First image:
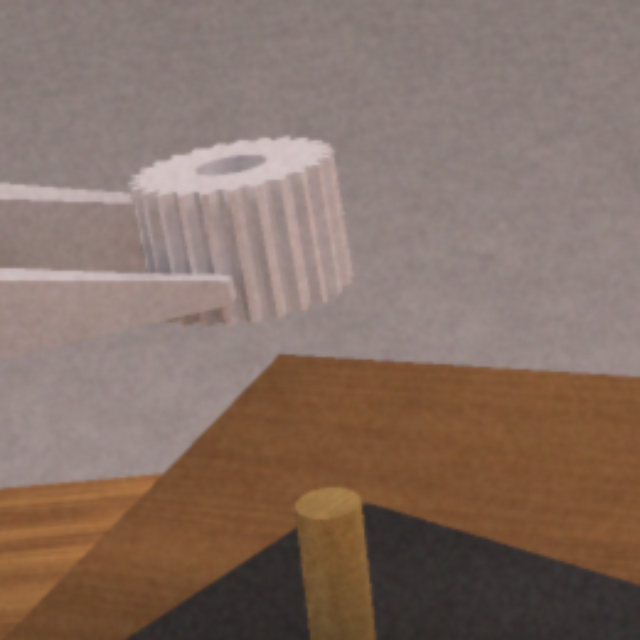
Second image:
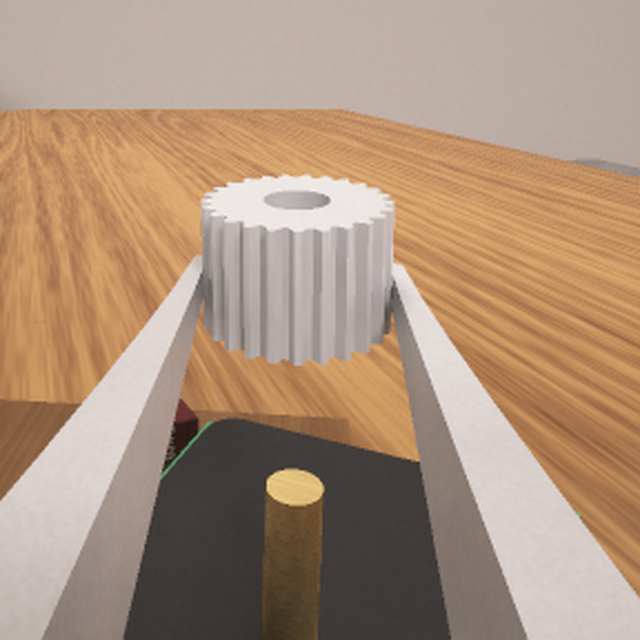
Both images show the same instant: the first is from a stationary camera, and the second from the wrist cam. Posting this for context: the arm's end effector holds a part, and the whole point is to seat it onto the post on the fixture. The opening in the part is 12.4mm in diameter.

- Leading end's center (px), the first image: [253, 290]
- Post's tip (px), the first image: [327, 503]
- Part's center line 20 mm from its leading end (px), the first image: [233, 180]
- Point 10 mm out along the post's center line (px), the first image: [322, 452]
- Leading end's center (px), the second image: [296, 317]
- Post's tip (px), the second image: [294, 486]
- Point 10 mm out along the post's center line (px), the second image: [296, 440]
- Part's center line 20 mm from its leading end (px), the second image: [296, 214]
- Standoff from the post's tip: 39.9 mm
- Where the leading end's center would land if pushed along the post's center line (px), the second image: [289, 518]
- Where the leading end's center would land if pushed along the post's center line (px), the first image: [278, 495]

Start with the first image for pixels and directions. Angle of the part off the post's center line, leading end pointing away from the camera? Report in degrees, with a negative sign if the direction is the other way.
-3.4

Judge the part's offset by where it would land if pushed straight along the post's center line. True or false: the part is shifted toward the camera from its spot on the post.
False

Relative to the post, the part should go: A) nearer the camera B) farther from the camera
A

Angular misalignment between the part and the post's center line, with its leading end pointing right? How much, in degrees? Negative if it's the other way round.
3.0
